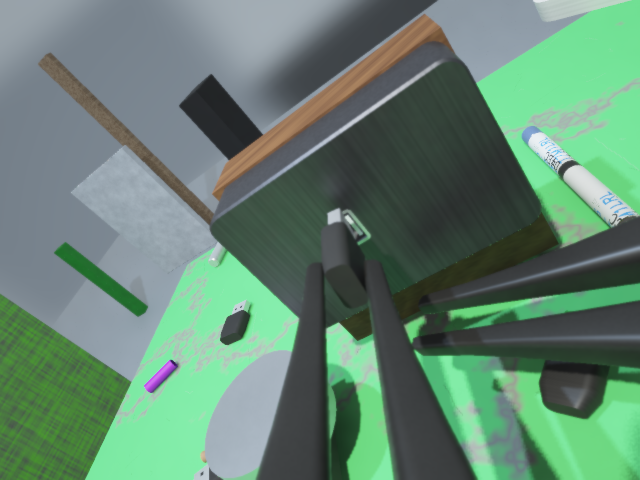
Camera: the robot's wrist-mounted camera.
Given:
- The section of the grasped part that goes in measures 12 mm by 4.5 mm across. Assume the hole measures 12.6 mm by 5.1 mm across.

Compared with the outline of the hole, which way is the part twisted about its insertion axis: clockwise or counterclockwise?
It's twisted clockwise.
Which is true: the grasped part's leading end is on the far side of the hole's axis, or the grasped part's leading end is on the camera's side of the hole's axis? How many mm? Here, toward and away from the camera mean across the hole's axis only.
camera's side, 5.5 mm
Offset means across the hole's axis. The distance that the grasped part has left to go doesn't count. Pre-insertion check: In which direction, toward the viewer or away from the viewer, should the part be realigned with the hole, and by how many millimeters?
Away from the viewer, 5.5 mm
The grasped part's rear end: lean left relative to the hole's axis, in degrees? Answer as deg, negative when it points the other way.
-2
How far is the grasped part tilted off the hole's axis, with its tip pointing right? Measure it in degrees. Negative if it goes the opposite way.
-2
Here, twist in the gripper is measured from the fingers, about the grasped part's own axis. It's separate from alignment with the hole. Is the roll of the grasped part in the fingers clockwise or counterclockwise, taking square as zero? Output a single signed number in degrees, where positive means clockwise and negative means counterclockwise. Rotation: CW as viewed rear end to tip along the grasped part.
-24
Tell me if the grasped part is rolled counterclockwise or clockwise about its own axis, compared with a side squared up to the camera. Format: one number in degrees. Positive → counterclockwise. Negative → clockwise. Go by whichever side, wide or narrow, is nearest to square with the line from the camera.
+21
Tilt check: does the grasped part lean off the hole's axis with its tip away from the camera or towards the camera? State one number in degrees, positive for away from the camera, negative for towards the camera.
-1
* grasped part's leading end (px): (341, 223)
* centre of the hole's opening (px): (352, 228)
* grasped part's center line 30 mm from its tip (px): (347, 282)
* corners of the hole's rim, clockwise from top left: (335, 219), (347, 211), (367, 236), (356, 243)
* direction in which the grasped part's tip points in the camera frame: [0.00, -0.58, 0.81]
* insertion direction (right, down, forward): [0.03, -0.57, 0.82]
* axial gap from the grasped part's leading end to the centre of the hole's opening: 5.4 mm
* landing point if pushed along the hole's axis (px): (341, 215)
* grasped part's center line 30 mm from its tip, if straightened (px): (343, 281)
